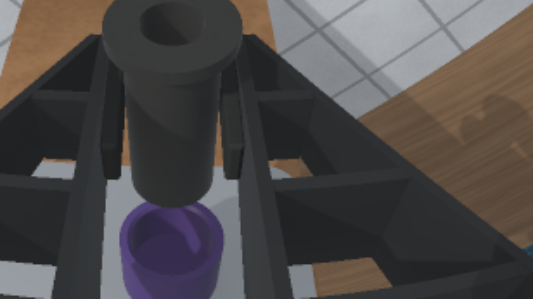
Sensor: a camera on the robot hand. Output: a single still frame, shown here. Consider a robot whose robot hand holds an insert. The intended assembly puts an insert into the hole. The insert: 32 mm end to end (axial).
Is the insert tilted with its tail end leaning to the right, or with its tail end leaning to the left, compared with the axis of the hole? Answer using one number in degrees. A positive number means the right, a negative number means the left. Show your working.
Tip at (172, 175)
30 mm back along its center line: (172, 36)
If it were straight, that would be at (176, 36)
The difference has a component of 3.9 px to the left
At about 8.19 px/mm, that's 3.9 / 8.19 = 0.5 mm
Its tail end leans asin(0.5 / 30) = 1° that way, so its tip points to the right
Answer: -1

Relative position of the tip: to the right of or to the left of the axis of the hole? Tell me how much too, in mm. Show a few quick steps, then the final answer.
Tip at (172, 175), hole at (171, 237)
Gap along the axis ≈ 10.7 mm
Pushed straight in, it lands at (171, 209)
Its miss has a component of 1.3 px to the left
Scale that way ≈ 6.16 px/mm
Offset = 1.3 / 6.16 = 0.2 mm
Answer: Left, 0.2 mm

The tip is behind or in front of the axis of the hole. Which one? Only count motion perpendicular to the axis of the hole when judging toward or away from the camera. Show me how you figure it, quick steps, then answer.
Tip at (172, 175), hole at (171, 237)
Gap along the axis ≈ 10.7 mm
Pushed straight in, it lands at (171, 209)
Its miss has a component of 27.6 px away from the viewer
Scale that way ≈ 4.99 px/mm
Offset = 27.6 / 4.99 = 5.5 mm
Answer: Behind

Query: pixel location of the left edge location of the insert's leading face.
(131, 173)

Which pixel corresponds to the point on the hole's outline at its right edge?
(212, 238)
